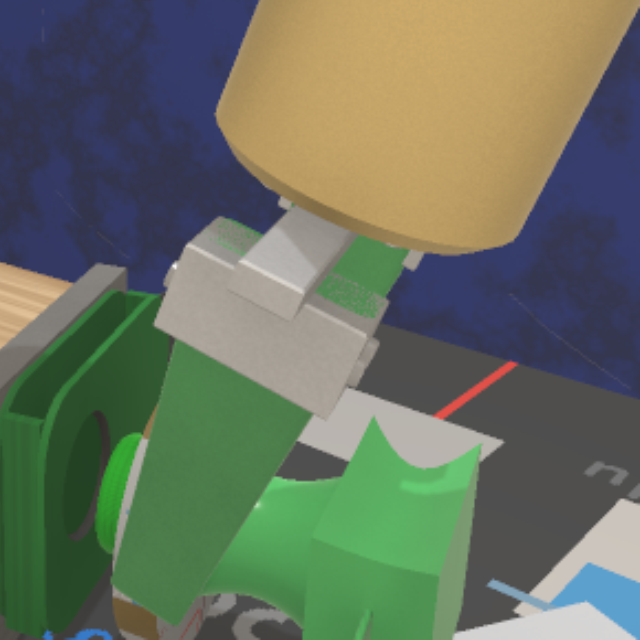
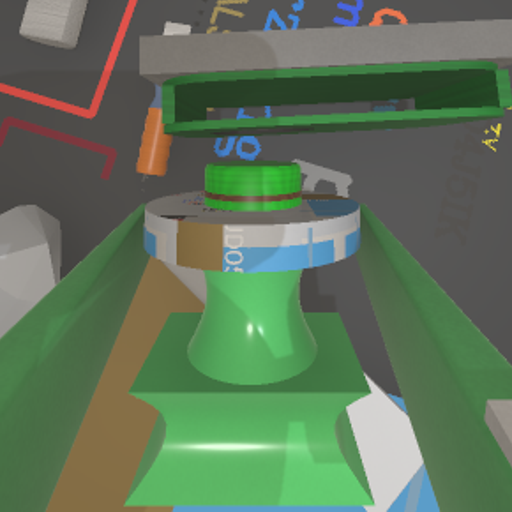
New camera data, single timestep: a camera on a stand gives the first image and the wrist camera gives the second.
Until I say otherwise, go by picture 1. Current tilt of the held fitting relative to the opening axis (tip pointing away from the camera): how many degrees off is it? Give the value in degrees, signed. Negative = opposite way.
1.3
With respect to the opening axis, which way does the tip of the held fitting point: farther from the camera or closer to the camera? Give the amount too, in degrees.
Farther, 1.3°
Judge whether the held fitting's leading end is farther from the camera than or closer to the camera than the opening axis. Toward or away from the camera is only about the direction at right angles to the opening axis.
Closer
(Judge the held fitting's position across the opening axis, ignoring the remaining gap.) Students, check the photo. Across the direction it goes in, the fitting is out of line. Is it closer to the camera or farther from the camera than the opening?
Closer
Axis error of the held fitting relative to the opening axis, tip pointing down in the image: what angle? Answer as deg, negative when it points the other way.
-3.1
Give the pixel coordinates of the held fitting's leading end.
(119, 491)
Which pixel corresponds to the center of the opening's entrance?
(87, 475)
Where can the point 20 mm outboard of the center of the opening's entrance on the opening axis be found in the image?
(171, 495)
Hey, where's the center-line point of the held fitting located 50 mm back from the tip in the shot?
(347, 561)
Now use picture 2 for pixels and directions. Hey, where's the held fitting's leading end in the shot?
(253, 163)
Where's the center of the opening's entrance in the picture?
(262, 131)
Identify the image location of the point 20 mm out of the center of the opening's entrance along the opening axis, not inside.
(266, 204)
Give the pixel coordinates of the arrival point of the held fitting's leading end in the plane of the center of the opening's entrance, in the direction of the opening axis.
(251, 132)
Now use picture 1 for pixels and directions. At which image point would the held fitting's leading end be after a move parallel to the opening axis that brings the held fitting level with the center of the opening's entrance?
(82, 482)
